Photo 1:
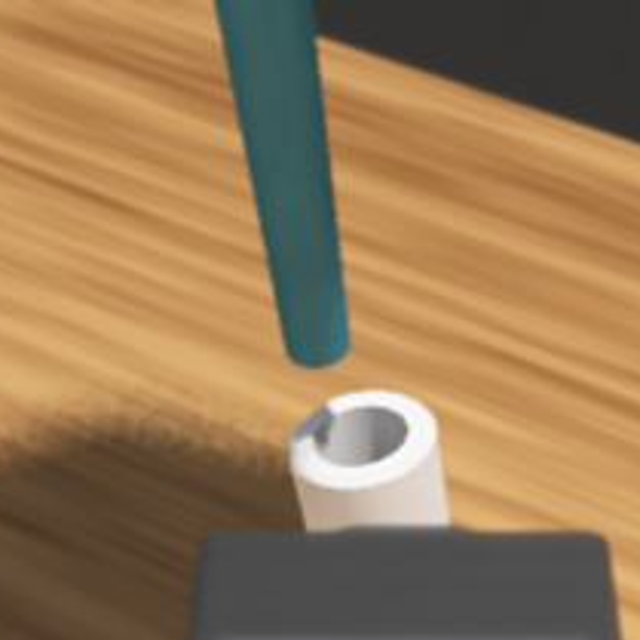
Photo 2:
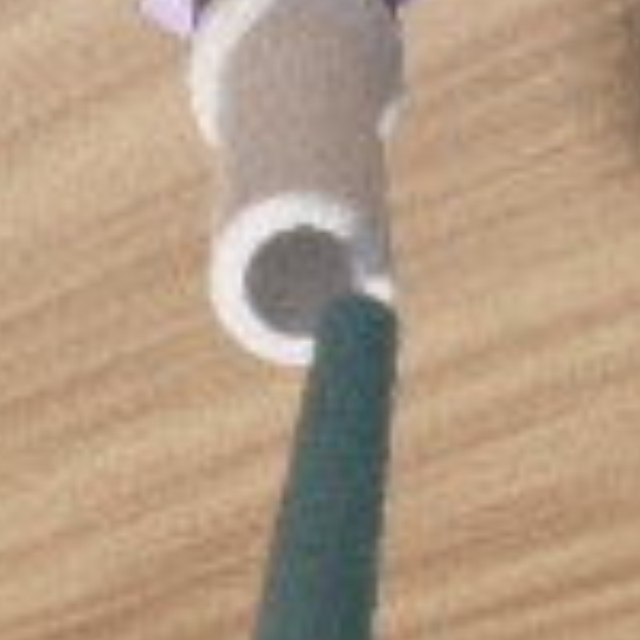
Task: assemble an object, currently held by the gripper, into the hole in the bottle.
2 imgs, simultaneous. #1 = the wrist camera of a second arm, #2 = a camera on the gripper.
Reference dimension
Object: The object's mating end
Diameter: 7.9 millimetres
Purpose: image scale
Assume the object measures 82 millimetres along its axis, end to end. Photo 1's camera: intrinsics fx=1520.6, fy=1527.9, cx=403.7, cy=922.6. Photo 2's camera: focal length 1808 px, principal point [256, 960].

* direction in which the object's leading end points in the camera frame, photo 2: [0.12, -0.76, 0.64]
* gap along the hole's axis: 8.2 mm
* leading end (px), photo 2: [358, 329]
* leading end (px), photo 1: [318, 345]
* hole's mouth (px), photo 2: [303, 283]
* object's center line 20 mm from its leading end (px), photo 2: [334, 487]
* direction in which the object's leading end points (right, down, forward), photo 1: [0.08, 0.51, 0.86]
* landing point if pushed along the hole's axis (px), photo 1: [333, 420]
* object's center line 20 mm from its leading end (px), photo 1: [286, 145]
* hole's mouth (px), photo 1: [360, 435]
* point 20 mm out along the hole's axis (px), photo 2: [307, 429]
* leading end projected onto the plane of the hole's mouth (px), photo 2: [354, 272]
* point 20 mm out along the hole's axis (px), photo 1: [322, 242]
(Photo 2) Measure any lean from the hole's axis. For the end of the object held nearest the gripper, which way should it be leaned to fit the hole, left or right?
right
